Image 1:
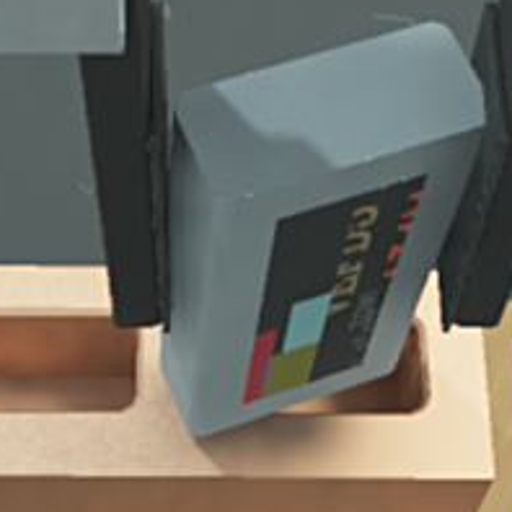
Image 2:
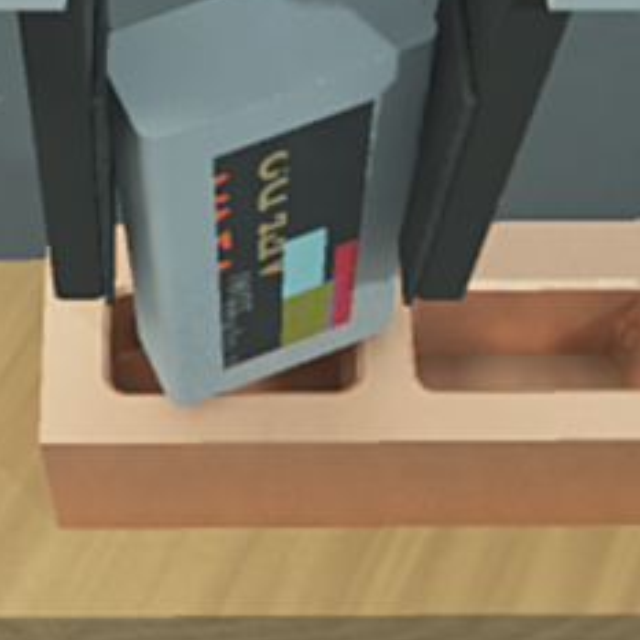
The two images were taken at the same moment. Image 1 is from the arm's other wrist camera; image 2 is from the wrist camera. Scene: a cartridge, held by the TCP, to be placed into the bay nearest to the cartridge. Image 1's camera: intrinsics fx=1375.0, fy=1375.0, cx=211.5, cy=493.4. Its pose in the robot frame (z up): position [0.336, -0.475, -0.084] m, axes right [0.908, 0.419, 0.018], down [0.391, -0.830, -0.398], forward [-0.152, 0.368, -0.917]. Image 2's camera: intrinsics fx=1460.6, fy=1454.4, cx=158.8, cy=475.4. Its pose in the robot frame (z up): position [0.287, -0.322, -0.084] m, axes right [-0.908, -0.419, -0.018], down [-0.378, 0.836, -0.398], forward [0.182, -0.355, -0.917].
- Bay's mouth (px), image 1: (306, 361)
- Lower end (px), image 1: (277, 362)
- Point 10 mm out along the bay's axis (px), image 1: (314, 318)
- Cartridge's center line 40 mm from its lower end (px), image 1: (324, 156)
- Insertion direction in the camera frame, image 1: [-0.02, 0.40, 0.92]
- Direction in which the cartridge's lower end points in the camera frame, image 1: [-0.06, 0.38, 0.92]
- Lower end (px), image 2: (264, 326)
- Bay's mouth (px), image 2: (232, 338)
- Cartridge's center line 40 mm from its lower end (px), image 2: (266, 92)
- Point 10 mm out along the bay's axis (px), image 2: (234, 292)
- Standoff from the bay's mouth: 1 mm
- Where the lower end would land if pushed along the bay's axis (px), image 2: (264, 331)
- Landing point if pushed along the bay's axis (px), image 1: (276, 367)
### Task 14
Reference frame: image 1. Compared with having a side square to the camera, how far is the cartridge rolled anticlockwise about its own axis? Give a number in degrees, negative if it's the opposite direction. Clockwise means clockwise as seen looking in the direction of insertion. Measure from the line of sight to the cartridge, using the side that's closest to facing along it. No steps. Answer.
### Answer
+34
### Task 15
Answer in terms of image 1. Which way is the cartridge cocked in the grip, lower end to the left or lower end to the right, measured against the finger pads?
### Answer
Left
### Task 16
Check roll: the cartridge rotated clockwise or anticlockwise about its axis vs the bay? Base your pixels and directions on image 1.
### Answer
Anticlockwise
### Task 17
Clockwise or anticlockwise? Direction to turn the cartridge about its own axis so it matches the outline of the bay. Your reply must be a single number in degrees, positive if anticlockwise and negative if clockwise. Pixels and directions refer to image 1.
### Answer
-22
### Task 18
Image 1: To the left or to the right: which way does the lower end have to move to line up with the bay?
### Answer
Right
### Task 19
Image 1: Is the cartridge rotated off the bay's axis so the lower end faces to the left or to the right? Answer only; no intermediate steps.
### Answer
Left
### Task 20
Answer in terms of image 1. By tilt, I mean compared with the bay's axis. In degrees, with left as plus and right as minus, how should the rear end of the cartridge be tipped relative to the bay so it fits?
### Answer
+3°
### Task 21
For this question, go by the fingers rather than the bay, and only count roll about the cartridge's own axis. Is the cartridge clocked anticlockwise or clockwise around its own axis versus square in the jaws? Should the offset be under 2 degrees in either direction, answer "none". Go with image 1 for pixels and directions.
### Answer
Anticlockwise
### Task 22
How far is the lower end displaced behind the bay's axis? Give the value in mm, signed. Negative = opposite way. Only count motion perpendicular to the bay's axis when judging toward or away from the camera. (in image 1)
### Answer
-1
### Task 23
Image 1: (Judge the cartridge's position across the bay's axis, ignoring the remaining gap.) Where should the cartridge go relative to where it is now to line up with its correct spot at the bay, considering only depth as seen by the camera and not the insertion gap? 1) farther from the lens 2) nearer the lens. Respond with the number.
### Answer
1
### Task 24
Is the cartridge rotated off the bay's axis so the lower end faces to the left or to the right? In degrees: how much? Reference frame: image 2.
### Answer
Right, 3 degrees
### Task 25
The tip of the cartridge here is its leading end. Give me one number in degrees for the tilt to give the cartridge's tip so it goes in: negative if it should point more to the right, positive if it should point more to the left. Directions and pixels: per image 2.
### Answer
+3°
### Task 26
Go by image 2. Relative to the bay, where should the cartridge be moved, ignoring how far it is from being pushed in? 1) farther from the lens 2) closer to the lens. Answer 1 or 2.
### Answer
2
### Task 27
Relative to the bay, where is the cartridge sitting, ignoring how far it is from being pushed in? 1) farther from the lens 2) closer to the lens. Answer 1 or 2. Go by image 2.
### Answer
1
